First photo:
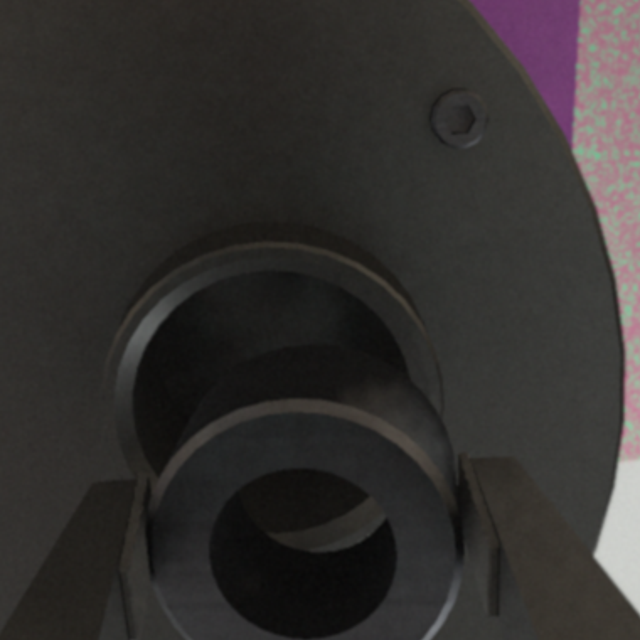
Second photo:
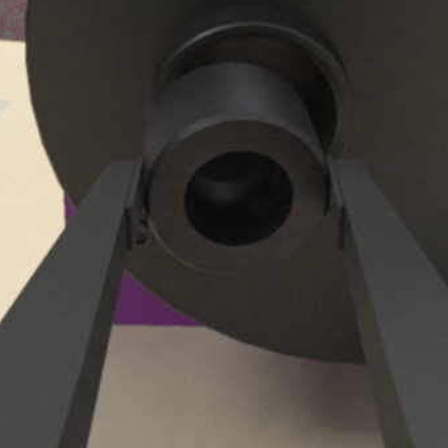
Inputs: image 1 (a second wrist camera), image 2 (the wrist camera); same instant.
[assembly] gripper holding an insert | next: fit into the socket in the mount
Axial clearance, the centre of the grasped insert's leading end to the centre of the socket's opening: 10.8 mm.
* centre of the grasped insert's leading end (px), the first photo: (316, 478)
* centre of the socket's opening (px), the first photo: (273, 413)
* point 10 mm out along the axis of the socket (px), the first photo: (273, 453)
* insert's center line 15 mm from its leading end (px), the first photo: (303, 549)
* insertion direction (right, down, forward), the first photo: [-0.05, -0.39, 0.92]
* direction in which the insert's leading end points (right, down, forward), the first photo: [0.06, -0.35, 0.94]
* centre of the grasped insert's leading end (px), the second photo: (227, 139)
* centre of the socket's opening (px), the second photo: (251, 122)
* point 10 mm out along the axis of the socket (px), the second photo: (252, 151)
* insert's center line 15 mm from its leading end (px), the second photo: (238, 194)
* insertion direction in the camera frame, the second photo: [0.00, -0.33, 0.94]
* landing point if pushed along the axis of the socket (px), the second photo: (227, 109)
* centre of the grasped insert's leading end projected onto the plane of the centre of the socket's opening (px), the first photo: (312, 433)

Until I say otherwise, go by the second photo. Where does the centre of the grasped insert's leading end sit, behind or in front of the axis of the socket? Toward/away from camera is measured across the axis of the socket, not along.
in front

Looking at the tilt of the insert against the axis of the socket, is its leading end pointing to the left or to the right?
left

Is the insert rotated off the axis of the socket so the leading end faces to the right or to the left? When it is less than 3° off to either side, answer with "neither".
left

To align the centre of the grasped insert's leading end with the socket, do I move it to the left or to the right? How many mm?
right, 4 mm

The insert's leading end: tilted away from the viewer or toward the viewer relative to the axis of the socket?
toward
